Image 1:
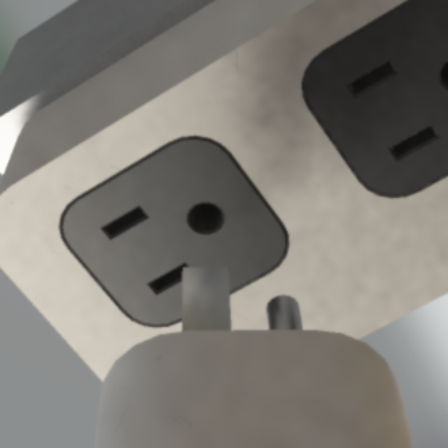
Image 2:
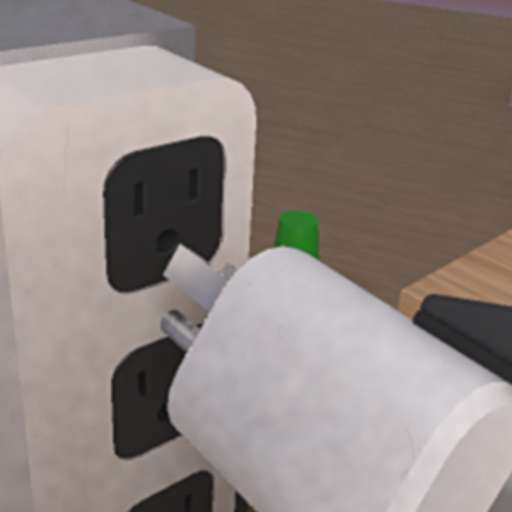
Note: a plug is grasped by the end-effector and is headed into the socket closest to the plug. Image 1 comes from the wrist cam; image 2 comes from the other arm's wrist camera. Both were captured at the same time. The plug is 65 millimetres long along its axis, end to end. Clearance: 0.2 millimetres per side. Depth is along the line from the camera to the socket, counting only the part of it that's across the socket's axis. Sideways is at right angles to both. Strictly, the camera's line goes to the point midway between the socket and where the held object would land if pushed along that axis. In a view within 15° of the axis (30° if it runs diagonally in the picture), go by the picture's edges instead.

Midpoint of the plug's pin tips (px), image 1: (241, 306)
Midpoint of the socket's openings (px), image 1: (174, 236)
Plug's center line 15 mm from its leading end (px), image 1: (246, 382)
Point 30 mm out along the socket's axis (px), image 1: (167, 369)
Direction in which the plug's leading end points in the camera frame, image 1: [-0.01, -0.39, 0.92]
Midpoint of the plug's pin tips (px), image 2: (184, 292)
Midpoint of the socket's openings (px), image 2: (168, 215)
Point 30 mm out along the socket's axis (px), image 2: (263, 281)
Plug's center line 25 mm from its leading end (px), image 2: (268, 360)
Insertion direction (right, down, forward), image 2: [-0.63, -0.40, 0.66]
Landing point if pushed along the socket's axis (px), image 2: (139, 257)
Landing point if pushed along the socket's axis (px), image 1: (237, 243)

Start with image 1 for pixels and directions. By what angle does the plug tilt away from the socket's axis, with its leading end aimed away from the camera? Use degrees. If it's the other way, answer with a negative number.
-1

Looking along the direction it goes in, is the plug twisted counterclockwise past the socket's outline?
No.

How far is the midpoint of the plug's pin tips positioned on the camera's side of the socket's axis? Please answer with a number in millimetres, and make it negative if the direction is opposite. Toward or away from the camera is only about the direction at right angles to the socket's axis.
-1

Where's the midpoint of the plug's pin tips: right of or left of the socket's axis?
Right

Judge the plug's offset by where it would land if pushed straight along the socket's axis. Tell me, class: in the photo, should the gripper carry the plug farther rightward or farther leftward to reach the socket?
It should carry it farther leftward.

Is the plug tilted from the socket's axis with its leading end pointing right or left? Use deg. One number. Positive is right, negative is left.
-1

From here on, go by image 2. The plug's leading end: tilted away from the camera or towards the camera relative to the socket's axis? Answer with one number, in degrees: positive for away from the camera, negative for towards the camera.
+1

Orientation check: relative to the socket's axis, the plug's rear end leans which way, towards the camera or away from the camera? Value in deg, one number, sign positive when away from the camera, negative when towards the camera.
-1
